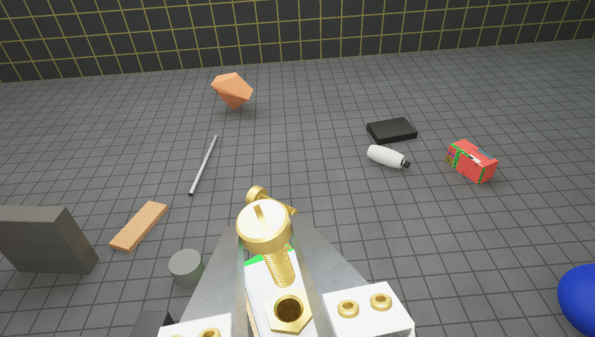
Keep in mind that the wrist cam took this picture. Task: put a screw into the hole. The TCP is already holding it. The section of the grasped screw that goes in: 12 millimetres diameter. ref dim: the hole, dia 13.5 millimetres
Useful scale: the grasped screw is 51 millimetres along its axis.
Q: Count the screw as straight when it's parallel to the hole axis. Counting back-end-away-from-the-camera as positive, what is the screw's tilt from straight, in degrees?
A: -4.5 degrees
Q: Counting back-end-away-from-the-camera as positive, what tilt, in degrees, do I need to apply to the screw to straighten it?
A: 4.5 degrees
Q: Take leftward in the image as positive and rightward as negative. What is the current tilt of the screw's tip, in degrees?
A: -7.4°
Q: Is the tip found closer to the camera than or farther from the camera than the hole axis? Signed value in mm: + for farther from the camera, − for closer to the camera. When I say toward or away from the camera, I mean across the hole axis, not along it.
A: 6.2
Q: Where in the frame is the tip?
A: [284, 277]
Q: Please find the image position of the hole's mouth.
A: [288, 308]
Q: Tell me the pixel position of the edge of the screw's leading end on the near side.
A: [285, 287]
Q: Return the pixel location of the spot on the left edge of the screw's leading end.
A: [273, 280]
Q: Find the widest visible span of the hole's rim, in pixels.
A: 25
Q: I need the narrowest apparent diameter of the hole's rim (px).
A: 23
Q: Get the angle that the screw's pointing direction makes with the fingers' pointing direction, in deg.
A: 63.9
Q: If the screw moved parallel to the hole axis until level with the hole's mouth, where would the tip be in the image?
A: [287, 297]
